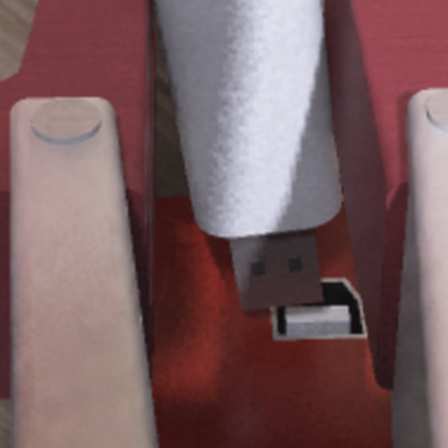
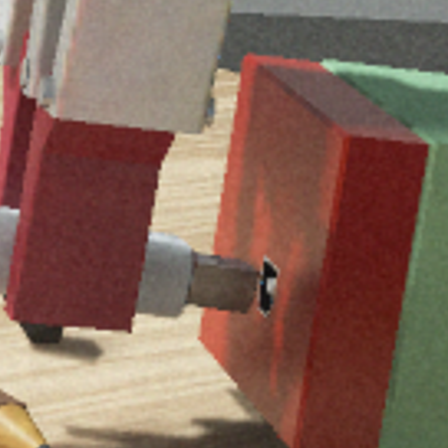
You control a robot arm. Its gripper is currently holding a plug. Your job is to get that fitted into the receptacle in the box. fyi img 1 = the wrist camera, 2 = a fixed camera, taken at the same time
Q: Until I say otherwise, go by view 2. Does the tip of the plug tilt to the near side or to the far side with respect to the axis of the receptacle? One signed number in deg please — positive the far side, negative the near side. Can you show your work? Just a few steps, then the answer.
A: If it were straight, the plug would be seen about 75° from end-on
It's seen about 67° from end-on
Its rear end leans 75 - 67 = 8° to the near side, so its tip points to the far side
So: +8
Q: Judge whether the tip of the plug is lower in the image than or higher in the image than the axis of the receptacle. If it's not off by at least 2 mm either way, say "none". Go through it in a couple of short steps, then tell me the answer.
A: Tip at (247, 287), receptacle at (267, 288)
Gap along the axis ≈ 4.3 mm
Pushed straight in, it lands at (273, 290)
Its miss has a component of 1.6 px toward the bottom of the picture
Scale that way ≈ 6.25 px/mm
Offset = 1.6 / 6.25 = 0.3 mm
So: none
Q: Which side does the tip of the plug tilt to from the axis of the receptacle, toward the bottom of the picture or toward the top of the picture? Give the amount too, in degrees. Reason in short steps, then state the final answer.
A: Tip at (247, 287)
30 mm back along its center line: (70, 260)
If it were straight, that would be at (62, 268)
The difference has a component of 8.6 px toward the top of the picture
At about 6.4 px/mm, that's 8.6 / 6.4 = 1.3 mm
Its rear end leans asin(1.3 / 30) = 2° that way, so its tip points toward the bottom of the picture
So: 2 deg down
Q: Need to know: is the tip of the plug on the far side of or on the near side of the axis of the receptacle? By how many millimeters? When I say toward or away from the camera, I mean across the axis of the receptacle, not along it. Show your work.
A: View 2: tip at (247, 287), receptacle at (267, 288)
View 1: tip at (280, 280), receptacle at (317, 308)
Let g be the gap along the axis, d the offset away from view 2's camera, and s the offset downward in view 2
s ≈ 0.3 mm
In view 2 it looks 3.2 mm out along the axis: 0.97 g + 0.26 d = 3.2
In view 1 it looks -3.8 mm across the axis (right is positive): 0.95 d - 0.32 s = -3.8
Solving: g = 4.3 mm, d = -3.9 mm
So: 3.9 mm to the near side
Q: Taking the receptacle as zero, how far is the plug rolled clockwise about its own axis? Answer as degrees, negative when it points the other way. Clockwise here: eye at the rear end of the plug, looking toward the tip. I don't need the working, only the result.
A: 0
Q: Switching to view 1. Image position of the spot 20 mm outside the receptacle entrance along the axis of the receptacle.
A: (323, 149)
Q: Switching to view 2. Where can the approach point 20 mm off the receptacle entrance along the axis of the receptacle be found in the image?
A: (145, 275)
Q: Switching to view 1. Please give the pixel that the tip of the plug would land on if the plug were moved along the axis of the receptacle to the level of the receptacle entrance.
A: (279, 313)
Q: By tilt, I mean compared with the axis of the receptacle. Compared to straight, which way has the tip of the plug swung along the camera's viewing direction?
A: Away from the camera
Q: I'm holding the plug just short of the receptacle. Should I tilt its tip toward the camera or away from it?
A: Toward the camera.
